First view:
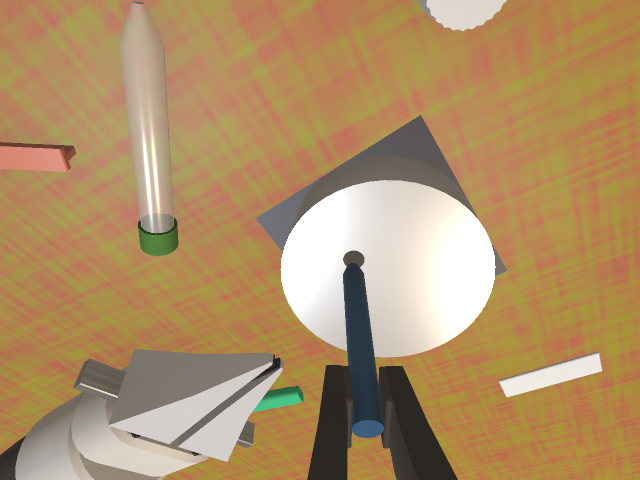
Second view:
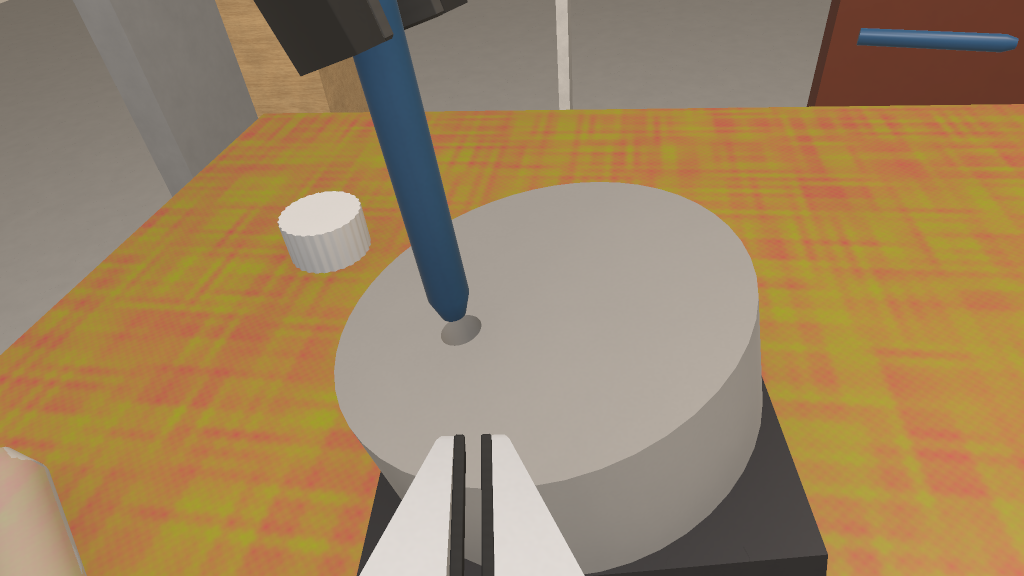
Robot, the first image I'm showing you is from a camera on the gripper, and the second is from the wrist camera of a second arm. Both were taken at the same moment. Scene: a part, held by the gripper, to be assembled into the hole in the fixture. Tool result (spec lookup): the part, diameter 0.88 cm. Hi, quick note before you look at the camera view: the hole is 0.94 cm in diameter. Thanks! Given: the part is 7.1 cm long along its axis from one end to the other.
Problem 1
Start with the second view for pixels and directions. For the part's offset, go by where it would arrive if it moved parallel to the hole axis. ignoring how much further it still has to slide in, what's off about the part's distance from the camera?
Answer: it's too close
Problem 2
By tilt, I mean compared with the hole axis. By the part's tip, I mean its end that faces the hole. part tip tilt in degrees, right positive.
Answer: -7
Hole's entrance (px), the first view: (353, 259)
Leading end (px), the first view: (352, 267)
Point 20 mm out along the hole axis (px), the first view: (352, 286)
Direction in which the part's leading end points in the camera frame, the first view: [0.01, -0.56, 0.83]
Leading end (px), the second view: (453, 313)
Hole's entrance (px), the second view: (461, 330)
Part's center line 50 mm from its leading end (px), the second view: (389, 83)
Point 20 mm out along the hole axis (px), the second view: (428, 259)
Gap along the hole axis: 5.6 mm
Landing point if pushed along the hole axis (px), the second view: (462, 331)
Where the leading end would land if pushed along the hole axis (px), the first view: (353, 261)
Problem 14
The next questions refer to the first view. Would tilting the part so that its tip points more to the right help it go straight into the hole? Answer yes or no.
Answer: yes
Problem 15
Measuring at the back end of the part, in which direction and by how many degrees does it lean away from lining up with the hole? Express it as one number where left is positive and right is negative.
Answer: -5°
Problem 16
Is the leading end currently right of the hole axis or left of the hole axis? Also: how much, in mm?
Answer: Left, 0.3 mm
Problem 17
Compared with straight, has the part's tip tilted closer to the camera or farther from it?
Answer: Closer to the camera.
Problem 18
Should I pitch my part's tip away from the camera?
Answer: Yes.
